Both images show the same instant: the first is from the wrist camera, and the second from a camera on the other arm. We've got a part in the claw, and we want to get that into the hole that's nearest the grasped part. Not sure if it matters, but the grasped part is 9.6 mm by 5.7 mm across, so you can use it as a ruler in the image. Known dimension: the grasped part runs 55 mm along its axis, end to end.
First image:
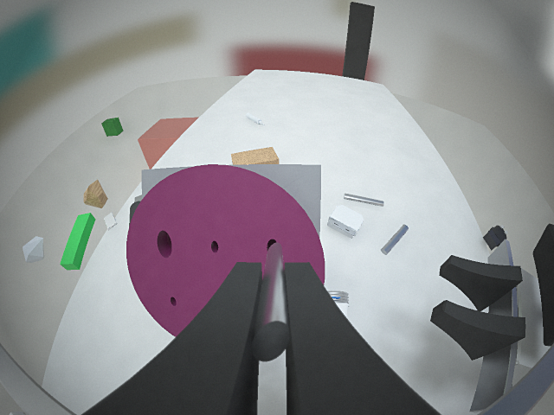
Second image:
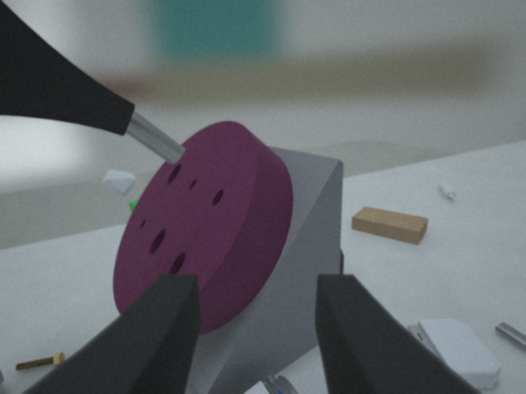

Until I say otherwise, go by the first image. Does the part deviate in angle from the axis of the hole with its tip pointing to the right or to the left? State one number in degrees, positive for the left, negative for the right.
-1
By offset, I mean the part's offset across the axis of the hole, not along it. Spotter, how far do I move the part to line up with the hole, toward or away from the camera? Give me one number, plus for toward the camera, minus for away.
-6.4 mm
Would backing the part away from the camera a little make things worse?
No
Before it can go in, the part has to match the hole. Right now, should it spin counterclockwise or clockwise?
counterclockwise
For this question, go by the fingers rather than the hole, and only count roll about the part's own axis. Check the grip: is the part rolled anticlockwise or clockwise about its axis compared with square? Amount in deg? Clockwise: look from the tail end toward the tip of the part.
21° clockwise
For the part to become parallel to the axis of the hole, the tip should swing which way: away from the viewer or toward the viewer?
Toward
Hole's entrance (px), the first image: (272, 247)
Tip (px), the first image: (274, 253)
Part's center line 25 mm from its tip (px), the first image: (273, 276)
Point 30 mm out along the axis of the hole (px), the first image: (271, 269)
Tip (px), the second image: (178, 156)
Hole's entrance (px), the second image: (217, 197)
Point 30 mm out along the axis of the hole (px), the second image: (167, 167)
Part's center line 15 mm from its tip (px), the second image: (149, 135)
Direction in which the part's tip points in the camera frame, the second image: [0.62, 0.49, 0.61]
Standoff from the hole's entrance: 2.90 cm
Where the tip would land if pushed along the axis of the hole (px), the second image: (225, 187)
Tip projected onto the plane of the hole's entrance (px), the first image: (274, 236)
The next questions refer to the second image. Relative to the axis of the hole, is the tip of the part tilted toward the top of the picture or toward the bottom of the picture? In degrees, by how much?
3° down
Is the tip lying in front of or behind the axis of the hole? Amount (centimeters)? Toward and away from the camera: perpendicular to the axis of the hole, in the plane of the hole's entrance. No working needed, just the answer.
0.08 cm in front
